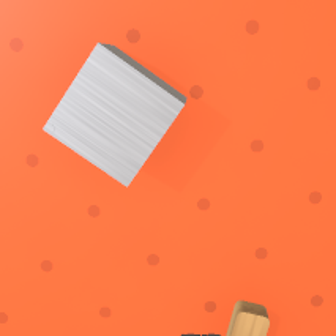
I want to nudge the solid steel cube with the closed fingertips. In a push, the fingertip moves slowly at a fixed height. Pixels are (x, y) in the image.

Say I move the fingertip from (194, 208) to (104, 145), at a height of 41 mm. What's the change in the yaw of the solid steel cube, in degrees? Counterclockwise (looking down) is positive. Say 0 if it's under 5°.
-33
